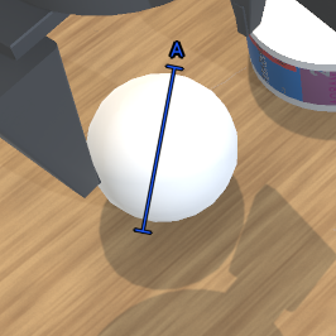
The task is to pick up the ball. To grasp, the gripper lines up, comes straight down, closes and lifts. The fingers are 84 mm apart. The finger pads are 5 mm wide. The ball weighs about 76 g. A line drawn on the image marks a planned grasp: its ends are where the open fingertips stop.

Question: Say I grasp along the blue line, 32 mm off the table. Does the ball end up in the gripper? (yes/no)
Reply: yes
